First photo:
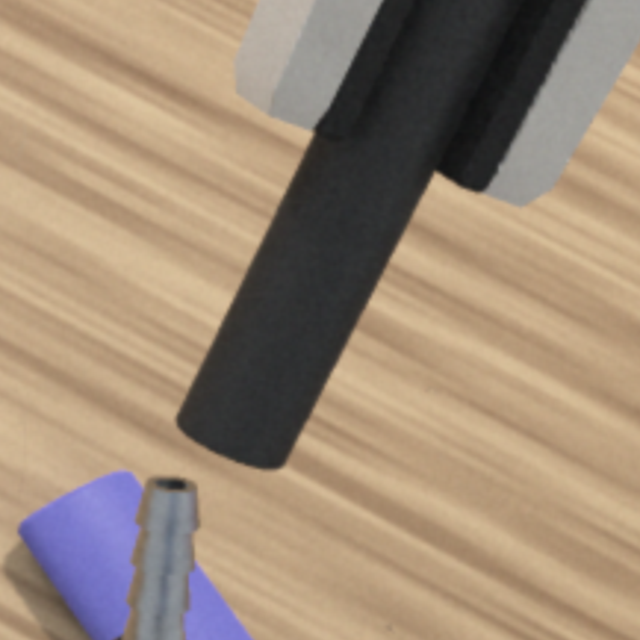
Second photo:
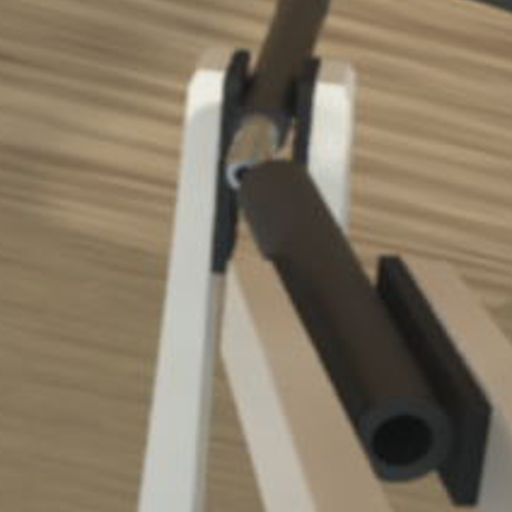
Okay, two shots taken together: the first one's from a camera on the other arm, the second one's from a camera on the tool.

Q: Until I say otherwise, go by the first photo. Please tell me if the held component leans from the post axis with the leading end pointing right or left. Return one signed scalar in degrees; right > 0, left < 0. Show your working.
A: Leading end at (227, 445)
30 mm back along its center line: (426, 47)
If it were straight, that would be at (279, 20)
The difference has a component of 151.9 px right
At about 15.87 px/mm, that's 151.9 / 15.87 = 9.6 mm
Its back end leans asin(9.6 / 30) = 19° that way, so its leading end points left
Final answer: -19
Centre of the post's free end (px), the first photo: (171, 484)
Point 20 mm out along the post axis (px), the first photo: (202, 211)
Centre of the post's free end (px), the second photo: (244, 175)
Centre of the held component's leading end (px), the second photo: (275, 192)
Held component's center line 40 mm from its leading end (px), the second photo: (378, 394)
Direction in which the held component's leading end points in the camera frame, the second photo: [0.01, -0.36, 0.93]
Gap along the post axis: 3.0 mm
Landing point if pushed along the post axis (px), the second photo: (278, 181)
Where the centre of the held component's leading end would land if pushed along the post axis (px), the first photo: (222, 484)
